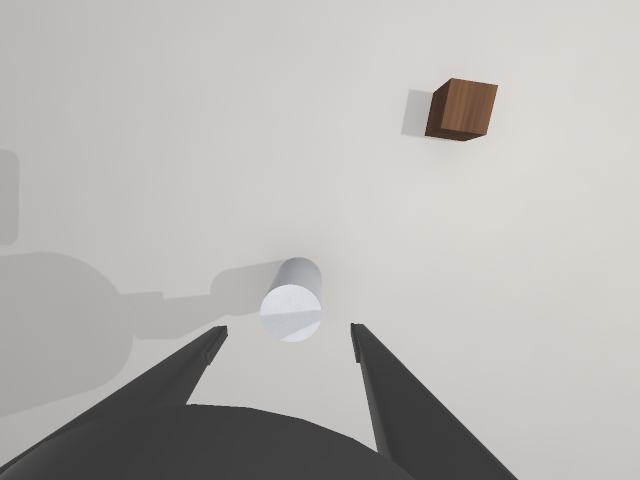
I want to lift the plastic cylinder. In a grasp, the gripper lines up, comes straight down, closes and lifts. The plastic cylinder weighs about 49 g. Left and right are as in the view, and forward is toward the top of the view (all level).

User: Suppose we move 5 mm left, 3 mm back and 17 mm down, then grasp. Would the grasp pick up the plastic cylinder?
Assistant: No

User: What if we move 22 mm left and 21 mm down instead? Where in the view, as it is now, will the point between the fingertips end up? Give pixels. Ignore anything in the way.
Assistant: (252, 310)

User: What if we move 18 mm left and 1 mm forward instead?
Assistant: (251, 327)
